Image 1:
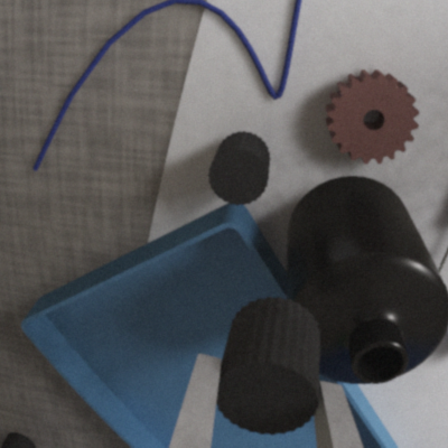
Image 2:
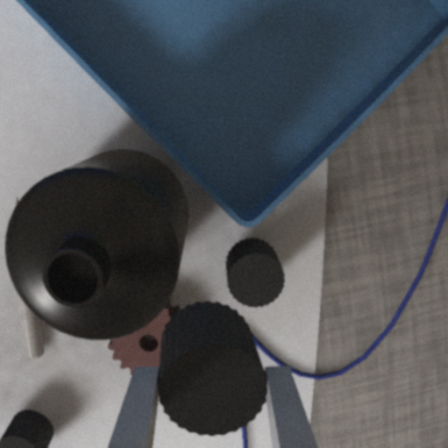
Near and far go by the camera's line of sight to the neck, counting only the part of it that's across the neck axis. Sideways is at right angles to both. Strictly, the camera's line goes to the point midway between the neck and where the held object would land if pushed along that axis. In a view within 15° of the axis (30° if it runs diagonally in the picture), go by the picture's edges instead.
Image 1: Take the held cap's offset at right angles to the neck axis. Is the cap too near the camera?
Yes
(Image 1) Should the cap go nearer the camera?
No
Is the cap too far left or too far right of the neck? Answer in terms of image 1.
left
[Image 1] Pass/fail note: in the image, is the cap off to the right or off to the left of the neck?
Off to the left
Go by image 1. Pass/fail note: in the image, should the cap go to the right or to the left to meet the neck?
To the right
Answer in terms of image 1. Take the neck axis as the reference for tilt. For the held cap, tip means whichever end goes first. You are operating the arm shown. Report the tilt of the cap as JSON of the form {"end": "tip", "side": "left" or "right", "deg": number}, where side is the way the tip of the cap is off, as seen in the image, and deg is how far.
{"end": "tip", "side": "right", "deg": 3}
